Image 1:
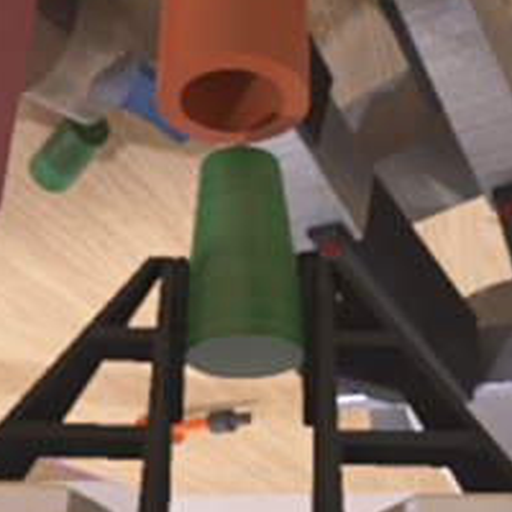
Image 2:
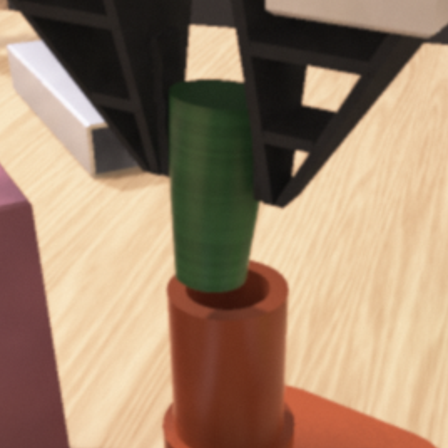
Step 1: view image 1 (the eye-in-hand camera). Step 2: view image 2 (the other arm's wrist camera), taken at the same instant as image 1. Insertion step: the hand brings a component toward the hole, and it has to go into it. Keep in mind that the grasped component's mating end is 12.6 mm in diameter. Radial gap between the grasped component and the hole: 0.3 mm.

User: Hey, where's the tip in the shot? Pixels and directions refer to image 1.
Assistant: (240, 169)

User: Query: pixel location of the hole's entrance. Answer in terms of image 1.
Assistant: (231, 102)

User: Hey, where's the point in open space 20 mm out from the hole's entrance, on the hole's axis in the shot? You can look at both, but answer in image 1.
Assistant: (227, 249)

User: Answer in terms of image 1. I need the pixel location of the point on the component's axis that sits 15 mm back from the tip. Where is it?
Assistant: (242, 273)

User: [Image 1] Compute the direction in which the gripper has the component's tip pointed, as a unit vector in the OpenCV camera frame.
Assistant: [-0.02, -0.87, 0.49]

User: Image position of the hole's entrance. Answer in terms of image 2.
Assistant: (227, 287)

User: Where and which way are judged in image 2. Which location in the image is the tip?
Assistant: (210, 274)

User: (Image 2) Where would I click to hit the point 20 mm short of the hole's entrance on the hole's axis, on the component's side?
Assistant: (226, 163)

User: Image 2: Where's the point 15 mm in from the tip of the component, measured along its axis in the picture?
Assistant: (216, 174)

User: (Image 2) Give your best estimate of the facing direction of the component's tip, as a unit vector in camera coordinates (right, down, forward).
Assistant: [-0.08, 0.82, 0.57]

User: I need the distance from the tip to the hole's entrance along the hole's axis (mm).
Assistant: 5.7

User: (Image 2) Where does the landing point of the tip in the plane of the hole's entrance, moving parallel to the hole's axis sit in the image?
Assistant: (211, 308)

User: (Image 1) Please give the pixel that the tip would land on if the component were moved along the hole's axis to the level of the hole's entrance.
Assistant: (241, 132)

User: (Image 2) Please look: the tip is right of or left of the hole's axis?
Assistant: Left

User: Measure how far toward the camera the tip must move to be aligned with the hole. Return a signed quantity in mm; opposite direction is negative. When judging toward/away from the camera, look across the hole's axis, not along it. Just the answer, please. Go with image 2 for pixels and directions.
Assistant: -6.0

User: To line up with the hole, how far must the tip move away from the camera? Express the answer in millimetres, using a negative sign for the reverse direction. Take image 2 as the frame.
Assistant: 6.0

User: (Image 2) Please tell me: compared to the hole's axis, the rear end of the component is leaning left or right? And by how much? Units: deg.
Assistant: 4.3° right

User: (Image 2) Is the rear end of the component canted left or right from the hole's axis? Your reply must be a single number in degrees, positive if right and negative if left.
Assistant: 4.3
